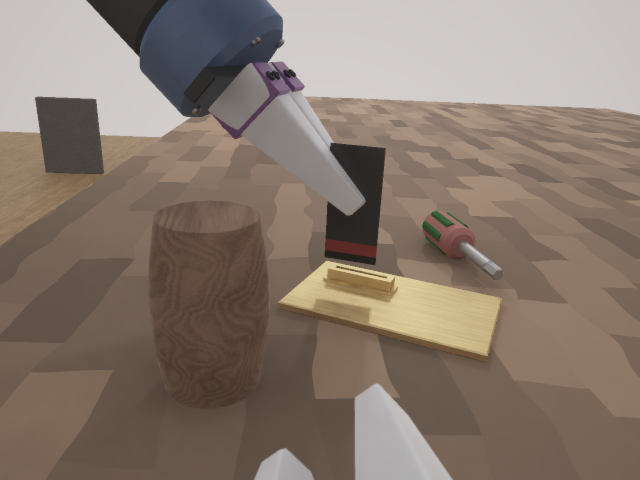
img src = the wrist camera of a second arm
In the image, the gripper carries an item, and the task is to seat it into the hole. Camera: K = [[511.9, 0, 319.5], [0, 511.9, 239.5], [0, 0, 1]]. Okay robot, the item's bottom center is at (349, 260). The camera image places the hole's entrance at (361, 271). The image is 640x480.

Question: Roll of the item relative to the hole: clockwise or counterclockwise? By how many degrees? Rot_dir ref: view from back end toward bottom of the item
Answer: counterclockwise, 7 degrees
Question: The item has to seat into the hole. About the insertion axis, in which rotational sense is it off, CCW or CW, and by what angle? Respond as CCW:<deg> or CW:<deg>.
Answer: CCW:7
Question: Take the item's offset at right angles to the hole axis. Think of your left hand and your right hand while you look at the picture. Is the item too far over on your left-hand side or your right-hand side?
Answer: It's too far over on the left-hand side.
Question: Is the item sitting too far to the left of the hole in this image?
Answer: Yes
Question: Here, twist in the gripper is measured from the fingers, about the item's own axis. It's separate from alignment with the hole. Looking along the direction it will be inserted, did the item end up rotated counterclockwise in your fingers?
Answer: No
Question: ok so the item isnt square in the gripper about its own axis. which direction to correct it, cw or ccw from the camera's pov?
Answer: ccw
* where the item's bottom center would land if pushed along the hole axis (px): (348, 273)
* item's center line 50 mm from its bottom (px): (356, 163)
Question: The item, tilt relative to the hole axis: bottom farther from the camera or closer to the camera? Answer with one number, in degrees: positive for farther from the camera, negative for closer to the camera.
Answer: 0
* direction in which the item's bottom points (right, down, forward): [-0.04, 0.94, 0.35]
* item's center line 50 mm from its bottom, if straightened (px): (356, 163)
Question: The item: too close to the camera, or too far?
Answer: Too close
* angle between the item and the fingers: 47 degrees
